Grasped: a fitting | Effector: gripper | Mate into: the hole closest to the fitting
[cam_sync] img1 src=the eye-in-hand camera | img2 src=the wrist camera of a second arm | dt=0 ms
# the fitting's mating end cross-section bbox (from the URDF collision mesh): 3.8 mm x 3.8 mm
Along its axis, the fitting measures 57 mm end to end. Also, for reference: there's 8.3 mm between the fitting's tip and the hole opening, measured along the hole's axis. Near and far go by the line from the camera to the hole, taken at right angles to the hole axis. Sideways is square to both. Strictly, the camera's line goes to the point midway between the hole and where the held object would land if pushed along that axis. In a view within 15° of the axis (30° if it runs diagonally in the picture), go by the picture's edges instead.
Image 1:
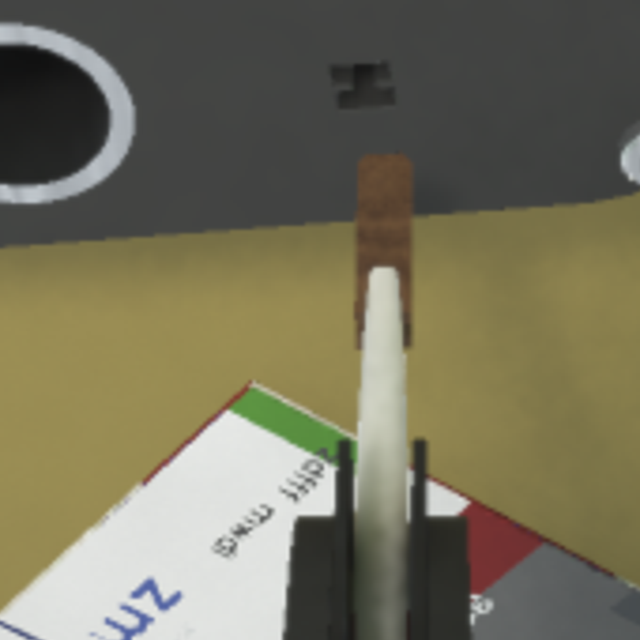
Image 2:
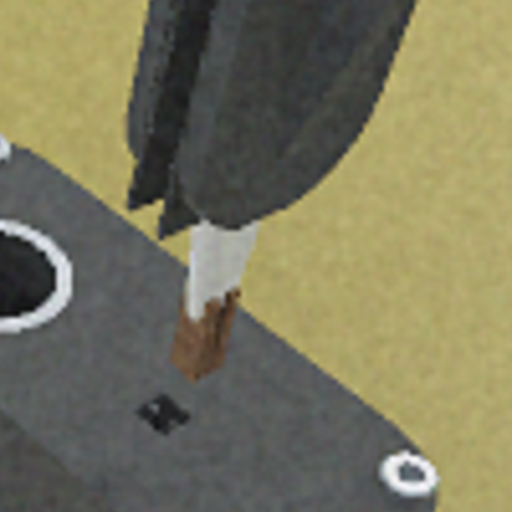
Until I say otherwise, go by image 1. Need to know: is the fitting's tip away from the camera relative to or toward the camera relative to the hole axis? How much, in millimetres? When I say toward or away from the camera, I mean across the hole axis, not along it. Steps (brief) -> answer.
Image 1: tip at [384, 166], hole at [363, 88]
Image 2: tip at [194, 370], hole at [163, 413]
Let g be the gap along the axis, d the offset away from image 1's camera, and s the offset to the right in image 1
s ≈ 1.7 mm
In image 1 it looks 5.2 mm out along the axis: 0.7 g + 0.72 d - 0.01 s = 5.2
In image 2 it looks 5.3 mm out along the axis: 0.67 g - 0.56 d - 0.48 s = 5.3
Solving: g = 8.4 mm, d = -0.9 mm
So: Toward, 0.9 mm
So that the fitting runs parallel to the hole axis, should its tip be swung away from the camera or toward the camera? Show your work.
Tip at [384, 166]
30 mm back along its center line: [382, 588]
If it were straight, that would be at [376, 566]
The difference has a component of 23.5 px away from the camera
At about 11.27 px/mm, that's 23.5 / 11.27 = 2.1 mm
Its rear end leans asin(2.1 / 30) = 4° that way, so its tip points toward the camera
So: Away
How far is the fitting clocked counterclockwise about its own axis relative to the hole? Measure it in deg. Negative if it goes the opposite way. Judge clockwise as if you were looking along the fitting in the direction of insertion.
-6
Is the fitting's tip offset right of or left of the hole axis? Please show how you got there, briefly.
Tip at [384, 166], hole at [363, 88]
Gap along the axis ≈ 8.3 mm
Pushed straight in, it lands at [386, 80]
Its miss has a component of 22.7 px right
Scale that way ≈ 13.35 px/mm
Offset = 22.7 / 13.35 = 1.7 mm
So: Right
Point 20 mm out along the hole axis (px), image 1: [355, 310]
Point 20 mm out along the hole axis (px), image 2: [198, 284]
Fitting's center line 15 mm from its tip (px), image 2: [216, 274]
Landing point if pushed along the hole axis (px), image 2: [179, 421]
